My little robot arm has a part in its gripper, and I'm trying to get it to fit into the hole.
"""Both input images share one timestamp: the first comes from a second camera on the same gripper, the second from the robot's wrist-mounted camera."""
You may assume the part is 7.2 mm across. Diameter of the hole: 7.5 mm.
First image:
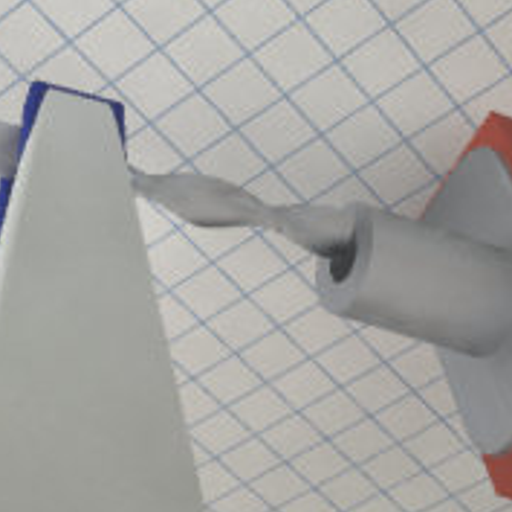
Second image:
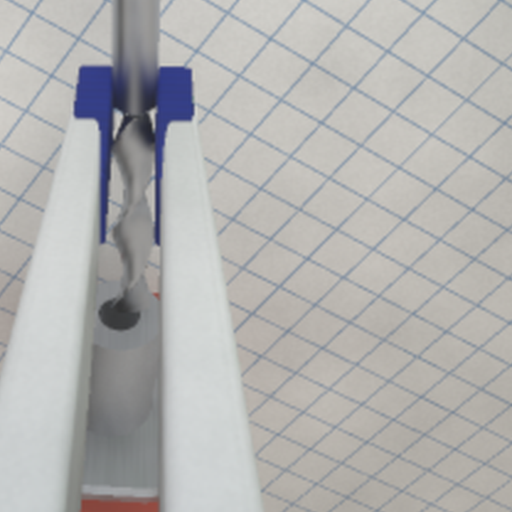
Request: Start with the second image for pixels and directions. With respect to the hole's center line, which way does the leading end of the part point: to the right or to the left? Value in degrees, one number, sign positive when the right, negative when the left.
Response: 4

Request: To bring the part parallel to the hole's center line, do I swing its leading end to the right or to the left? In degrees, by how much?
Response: Left, 4°

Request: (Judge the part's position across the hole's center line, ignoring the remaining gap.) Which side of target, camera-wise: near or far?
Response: Far.

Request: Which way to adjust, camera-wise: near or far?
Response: Near.
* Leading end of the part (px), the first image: (345, 236)
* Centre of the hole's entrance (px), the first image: (343, 256)
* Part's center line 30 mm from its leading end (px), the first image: (143, 185)
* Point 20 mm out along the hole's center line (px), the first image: (213, 215)
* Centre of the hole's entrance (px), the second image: (119, 313)
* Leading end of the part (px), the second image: (131, 305)
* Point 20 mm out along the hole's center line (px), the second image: (127, 229)
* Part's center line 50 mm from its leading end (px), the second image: (135, 74)
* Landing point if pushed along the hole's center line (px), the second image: (131, 307)
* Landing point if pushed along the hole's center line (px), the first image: (347, 237)

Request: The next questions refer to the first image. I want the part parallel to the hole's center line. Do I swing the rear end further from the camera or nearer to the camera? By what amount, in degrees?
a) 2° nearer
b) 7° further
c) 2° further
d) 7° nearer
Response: a

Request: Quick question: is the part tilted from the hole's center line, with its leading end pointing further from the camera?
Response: No
